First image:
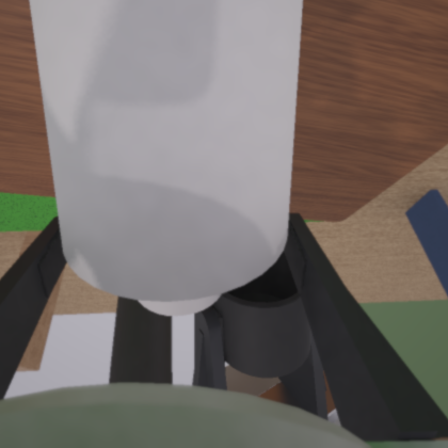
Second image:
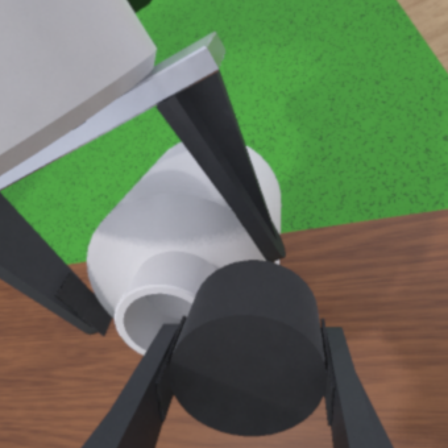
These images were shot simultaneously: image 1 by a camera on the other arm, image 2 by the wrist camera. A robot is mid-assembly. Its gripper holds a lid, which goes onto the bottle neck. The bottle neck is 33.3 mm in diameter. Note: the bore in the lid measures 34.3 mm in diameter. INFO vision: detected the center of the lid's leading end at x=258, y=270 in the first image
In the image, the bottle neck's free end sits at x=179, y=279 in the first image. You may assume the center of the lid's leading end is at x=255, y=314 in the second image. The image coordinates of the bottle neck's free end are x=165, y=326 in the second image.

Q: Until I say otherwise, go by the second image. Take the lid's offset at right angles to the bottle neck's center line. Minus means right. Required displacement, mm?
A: 26.3 mm
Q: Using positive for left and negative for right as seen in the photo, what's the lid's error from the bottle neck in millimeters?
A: -26.3 mm
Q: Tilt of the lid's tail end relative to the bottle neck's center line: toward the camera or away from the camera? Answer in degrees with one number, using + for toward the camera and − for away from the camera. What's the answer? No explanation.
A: 5
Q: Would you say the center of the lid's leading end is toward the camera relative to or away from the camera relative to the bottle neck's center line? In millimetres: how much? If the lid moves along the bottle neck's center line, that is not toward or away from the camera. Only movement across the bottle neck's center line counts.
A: 15.1 mm toward
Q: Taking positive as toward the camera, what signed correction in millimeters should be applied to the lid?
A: -15.1 mm
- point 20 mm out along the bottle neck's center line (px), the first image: x=181, y=324
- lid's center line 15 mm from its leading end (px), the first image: x=259, y=305
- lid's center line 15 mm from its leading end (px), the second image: x=251, y=347
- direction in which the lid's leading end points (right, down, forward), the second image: [0.02, -0.38, 0.92]
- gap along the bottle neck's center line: 2.0 mm
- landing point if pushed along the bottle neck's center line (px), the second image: x=256, y=310
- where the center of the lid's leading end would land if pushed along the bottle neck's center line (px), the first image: x=258, y=266
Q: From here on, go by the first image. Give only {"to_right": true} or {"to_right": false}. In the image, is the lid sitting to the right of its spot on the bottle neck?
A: {"to_right": true}
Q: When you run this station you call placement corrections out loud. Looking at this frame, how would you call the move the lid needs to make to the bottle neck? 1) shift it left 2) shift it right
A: 1
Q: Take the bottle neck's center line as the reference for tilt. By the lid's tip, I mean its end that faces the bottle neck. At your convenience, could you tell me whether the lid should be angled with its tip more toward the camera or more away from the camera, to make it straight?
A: Toward
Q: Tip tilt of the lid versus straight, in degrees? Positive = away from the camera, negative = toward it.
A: +5°
